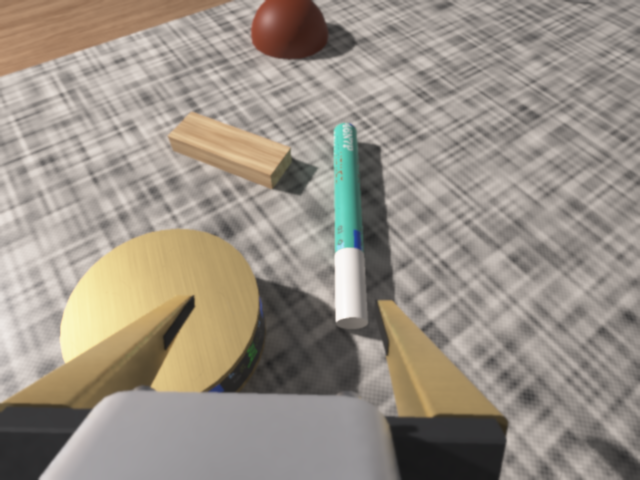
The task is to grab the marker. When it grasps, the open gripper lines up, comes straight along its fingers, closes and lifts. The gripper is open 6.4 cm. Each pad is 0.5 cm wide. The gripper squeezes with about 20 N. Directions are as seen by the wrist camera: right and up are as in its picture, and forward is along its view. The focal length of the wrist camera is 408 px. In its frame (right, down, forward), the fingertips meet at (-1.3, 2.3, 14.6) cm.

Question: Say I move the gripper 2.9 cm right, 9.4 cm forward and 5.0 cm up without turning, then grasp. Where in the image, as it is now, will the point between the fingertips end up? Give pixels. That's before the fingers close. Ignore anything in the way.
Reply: (348, 193)

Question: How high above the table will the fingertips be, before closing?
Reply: 1.9 cm

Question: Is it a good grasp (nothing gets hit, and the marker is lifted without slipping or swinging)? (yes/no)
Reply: no

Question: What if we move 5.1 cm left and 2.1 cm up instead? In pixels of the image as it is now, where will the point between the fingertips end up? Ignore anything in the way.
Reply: (141, 245)

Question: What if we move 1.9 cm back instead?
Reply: (279, 312)

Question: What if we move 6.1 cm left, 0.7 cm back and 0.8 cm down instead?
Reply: (102, 329)

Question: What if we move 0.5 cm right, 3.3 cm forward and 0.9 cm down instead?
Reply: (302, 311)
